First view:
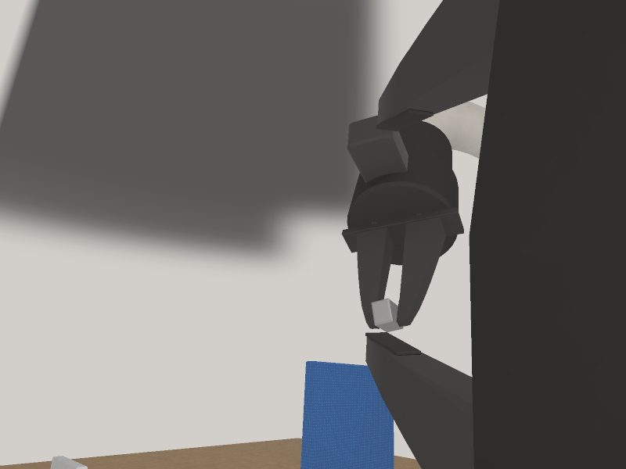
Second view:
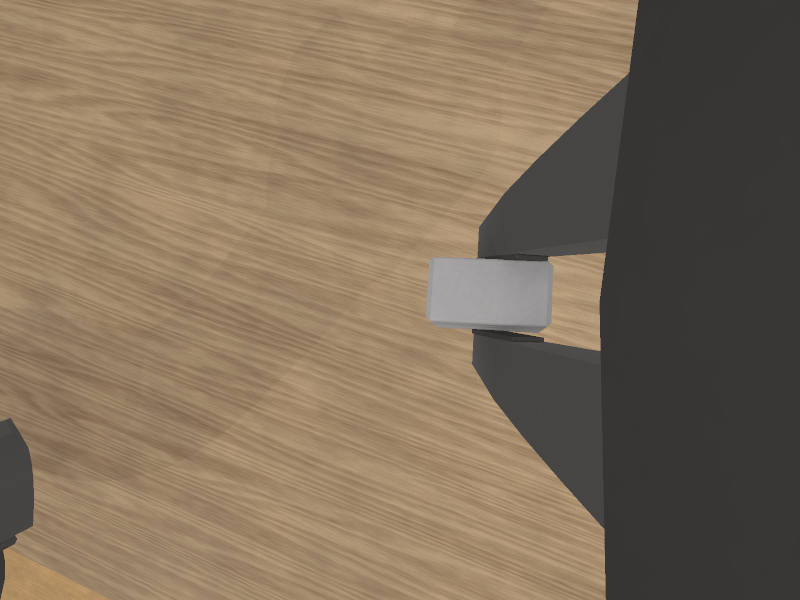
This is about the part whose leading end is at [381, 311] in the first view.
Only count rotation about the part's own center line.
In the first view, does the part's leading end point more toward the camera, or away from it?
toward

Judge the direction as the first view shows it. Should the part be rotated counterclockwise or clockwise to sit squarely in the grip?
clockwise

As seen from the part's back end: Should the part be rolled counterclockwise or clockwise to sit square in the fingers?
counterclockwise
